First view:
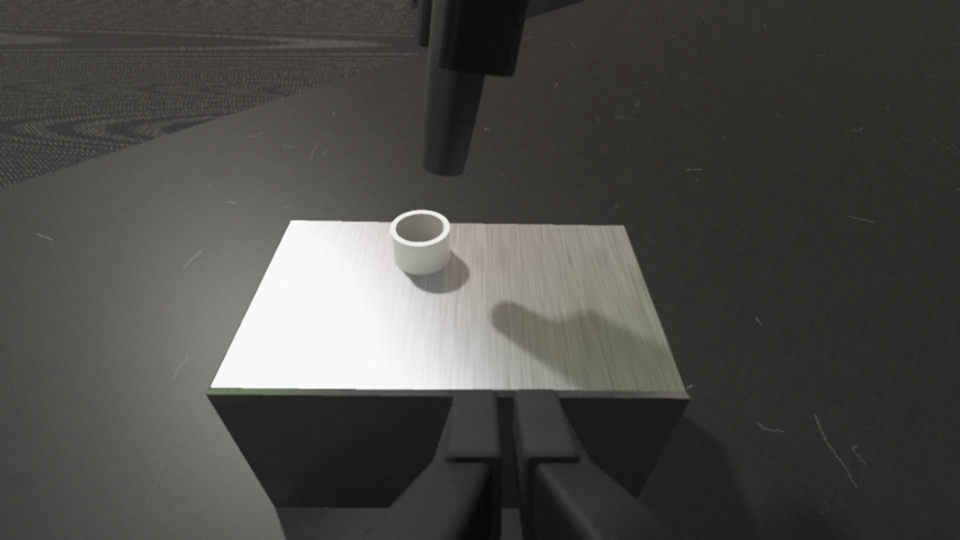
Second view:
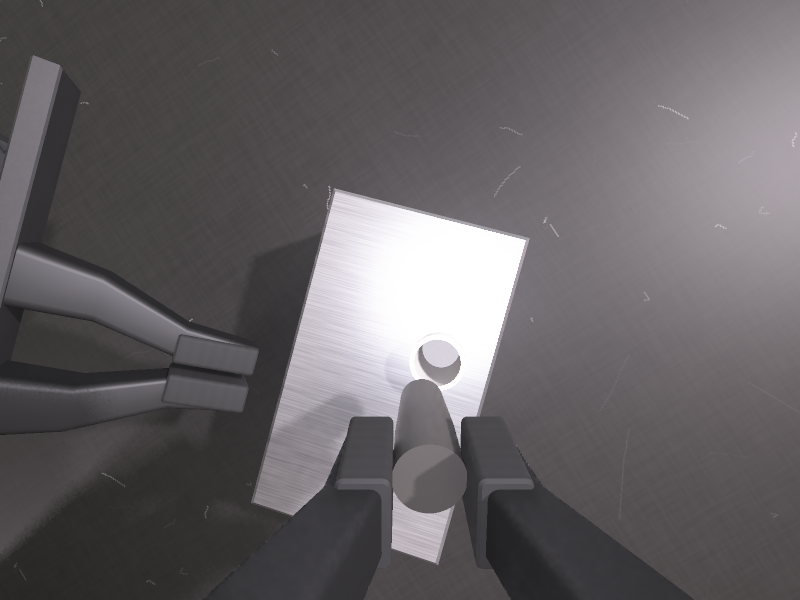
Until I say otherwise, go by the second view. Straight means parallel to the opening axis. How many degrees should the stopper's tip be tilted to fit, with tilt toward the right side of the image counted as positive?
6°
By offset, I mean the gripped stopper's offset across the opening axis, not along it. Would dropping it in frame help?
No
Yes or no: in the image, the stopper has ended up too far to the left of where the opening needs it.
Yes
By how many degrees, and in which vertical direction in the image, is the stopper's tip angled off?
11° up
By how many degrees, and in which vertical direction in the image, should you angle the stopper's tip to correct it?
11° down
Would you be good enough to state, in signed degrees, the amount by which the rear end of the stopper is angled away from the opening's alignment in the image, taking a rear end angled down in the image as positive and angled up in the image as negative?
+11°
